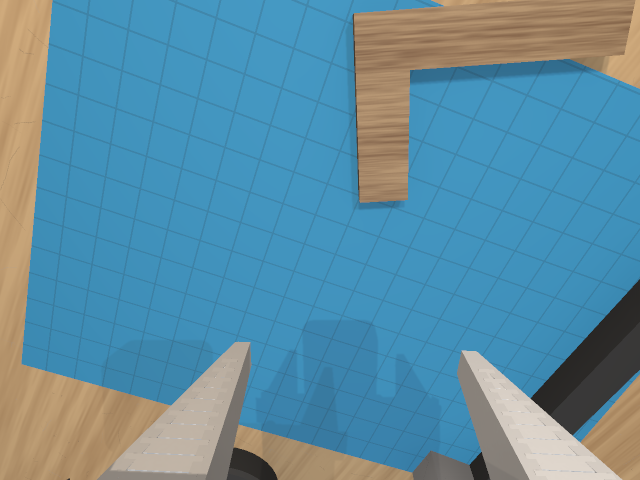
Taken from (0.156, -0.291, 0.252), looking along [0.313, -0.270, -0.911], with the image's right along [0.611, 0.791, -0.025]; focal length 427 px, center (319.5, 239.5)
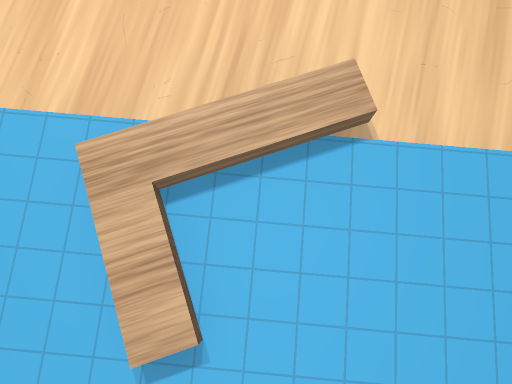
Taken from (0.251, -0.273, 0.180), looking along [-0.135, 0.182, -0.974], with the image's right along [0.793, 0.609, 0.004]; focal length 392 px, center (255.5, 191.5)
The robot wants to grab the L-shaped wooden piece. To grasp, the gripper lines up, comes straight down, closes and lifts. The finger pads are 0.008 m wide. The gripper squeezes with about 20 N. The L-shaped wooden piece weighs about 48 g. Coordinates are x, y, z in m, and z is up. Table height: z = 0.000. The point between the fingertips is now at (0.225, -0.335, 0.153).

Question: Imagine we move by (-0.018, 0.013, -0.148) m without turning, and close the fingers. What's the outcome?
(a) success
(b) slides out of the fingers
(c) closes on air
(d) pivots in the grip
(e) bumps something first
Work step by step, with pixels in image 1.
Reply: Open fingertips: (290, 157) and (393, 160)
Their height above the table: 0.005 m
Way in: a finger hits the L-shaped wooden piece at (402, 172).
Answer: e
